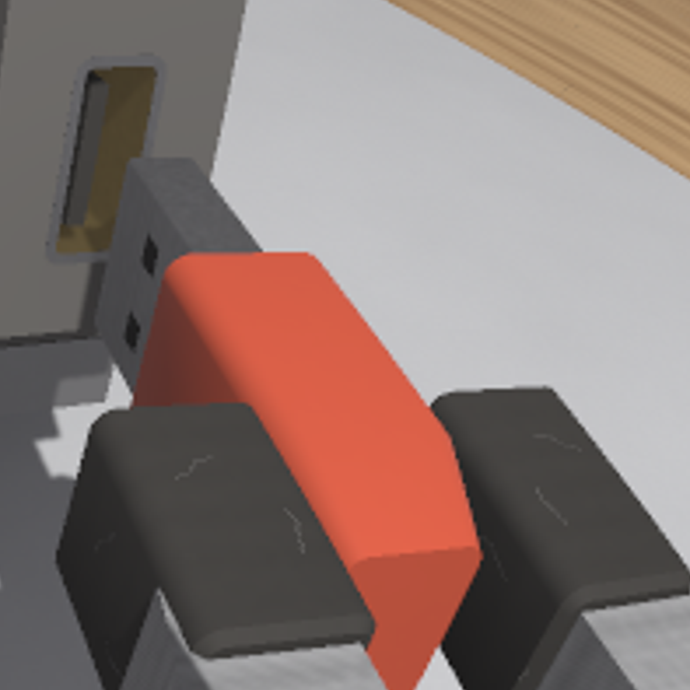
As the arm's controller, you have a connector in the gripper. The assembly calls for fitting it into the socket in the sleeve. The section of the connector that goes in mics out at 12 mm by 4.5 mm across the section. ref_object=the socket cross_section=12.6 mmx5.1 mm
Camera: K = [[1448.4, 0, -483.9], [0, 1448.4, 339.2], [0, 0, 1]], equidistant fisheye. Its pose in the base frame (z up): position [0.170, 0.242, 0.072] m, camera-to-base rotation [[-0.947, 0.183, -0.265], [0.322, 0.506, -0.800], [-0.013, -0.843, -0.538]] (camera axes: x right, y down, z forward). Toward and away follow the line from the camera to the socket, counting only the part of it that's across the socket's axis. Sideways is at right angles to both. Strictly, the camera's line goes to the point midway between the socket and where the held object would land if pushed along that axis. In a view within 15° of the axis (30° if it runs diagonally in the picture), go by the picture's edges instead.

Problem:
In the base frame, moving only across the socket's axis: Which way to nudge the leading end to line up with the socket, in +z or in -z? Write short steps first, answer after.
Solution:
Move down in the image ≈ -2.1 mm, along [0.61, -0.11, -0.78]
Move away from the camera ≈ -3.9 mm, along [-0.77, 0.14, -0.62]
z: -2.1 × -0.78 + -3.9 × -0.62 = 4.1 mm
=> +z
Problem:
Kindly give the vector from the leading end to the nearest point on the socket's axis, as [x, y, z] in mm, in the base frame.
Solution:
[1.7, -0.3, 4.0]
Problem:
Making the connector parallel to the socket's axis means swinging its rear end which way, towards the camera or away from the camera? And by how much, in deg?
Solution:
5 degrees away
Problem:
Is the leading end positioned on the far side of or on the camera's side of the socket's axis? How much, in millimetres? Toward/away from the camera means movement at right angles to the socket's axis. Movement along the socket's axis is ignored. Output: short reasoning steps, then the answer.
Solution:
Leading end at [142, 242], socket at [106, 162]
Gap along the axis ≈ 3.2 mm
Pushed straight in, it lands at [118, 218]
Its miss has a component of 46.6 px away from the camera
Scale that way ≈ 12.06 px/mm
Offset = 46.6 / 12.06 = 3.9 mm
=> 3.9 mm to the far side
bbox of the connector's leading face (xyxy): [91, 156, 193, 324]
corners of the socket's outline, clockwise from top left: [86, 67], [158, 66], [122, 249], [54, 255]
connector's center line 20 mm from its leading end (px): [270, 450]
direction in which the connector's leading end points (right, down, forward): [0.00, -0.58, 0.82]
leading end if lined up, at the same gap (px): [131, 185]
